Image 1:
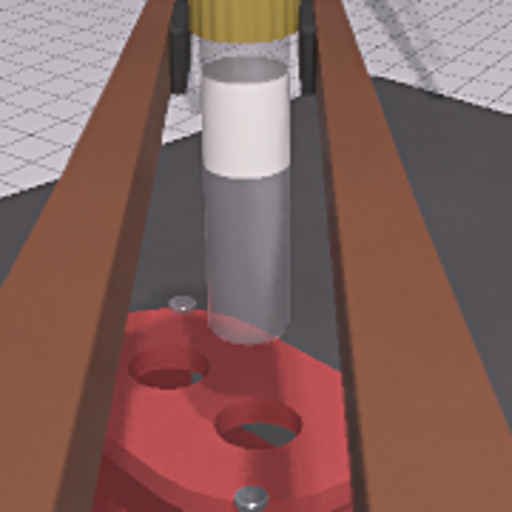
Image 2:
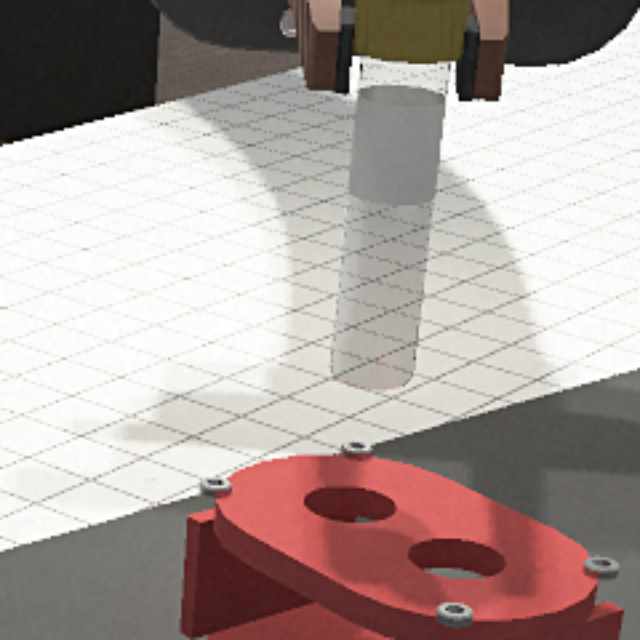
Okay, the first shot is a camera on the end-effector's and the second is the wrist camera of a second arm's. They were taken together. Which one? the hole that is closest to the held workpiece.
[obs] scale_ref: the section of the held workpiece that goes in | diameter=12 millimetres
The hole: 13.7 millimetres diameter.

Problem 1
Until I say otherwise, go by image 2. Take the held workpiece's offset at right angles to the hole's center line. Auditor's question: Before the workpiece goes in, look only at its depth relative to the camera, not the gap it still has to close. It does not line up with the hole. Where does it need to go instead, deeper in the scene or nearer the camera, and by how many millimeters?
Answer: Nearer the camera, 1.7 mm
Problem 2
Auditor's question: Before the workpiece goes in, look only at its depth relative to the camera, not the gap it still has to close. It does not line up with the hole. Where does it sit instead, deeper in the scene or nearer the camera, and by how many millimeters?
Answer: Deeper in the scene, 1.7 mm
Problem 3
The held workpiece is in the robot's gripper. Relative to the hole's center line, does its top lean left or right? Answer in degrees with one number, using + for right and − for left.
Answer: 0
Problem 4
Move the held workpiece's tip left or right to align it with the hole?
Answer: left
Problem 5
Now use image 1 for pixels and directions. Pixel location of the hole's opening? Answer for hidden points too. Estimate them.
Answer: (258, 424)
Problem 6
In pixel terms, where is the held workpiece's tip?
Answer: (249, 326)
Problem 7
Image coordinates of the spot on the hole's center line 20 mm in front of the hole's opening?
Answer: (257, 316)
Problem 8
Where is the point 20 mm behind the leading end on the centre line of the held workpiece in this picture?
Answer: (247, 205)
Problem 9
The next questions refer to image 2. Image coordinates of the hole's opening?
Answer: (350, 504)
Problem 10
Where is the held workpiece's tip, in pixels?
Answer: (370, 376)
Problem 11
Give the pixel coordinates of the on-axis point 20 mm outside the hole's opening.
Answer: (363, 375)
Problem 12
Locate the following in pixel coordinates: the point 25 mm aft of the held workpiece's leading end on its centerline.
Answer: (389, 207)
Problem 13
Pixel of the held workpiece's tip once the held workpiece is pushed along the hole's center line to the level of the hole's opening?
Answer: (358, 500)
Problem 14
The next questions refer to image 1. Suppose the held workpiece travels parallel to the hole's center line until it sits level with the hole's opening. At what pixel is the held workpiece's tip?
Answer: (250, 430)
